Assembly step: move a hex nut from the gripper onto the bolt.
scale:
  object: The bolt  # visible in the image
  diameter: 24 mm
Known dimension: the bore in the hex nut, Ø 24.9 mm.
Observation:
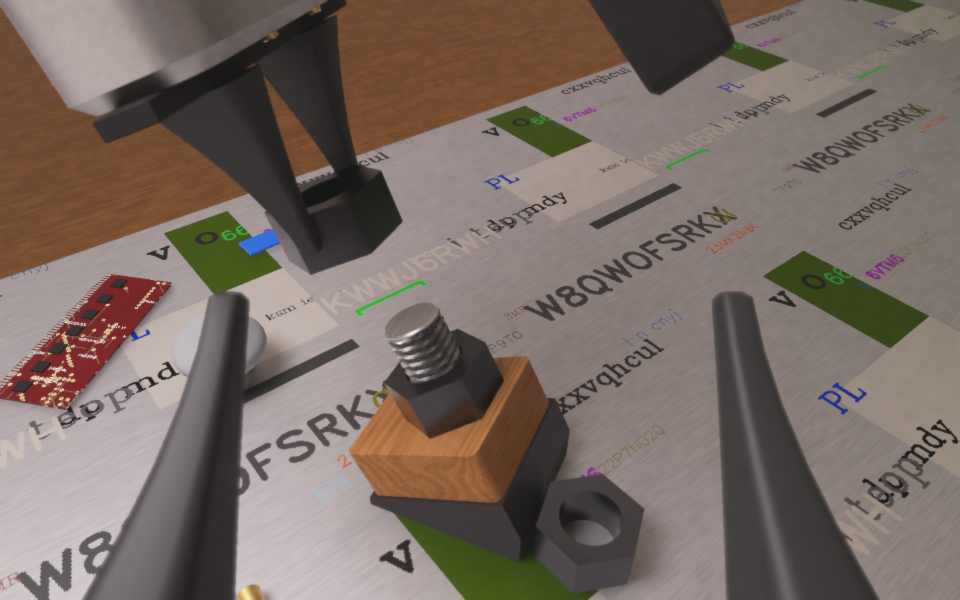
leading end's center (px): (346, 242)
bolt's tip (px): (410, 319)
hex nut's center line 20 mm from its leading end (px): (322, 192)
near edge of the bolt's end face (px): (416, 329)
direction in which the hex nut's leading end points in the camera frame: [0.32, 0.82, 0.47]
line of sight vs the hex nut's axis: 70.5 degrees
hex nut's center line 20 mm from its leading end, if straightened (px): (319, 194)
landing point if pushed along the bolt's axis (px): (393, 326)
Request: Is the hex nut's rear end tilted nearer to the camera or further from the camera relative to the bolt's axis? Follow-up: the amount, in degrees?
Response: nearer, 2.0 degrees
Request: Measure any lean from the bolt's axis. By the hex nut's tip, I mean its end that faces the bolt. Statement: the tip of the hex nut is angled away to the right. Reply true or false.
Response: false
